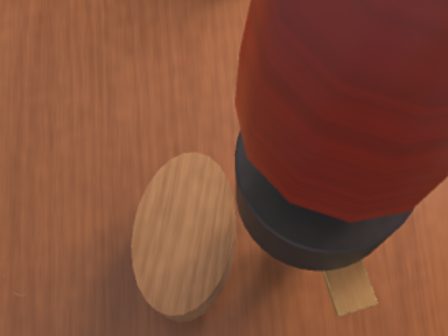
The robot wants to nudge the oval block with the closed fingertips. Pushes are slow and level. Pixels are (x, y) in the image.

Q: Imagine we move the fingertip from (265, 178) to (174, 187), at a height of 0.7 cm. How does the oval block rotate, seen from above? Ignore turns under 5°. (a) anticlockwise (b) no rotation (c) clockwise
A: a
